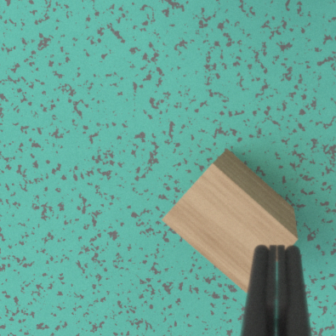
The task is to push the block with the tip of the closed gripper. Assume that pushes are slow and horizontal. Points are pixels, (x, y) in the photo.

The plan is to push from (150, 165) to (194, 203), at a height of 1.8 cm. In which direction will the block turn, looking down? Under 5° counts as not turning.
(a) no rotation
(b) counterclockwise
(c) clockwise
b
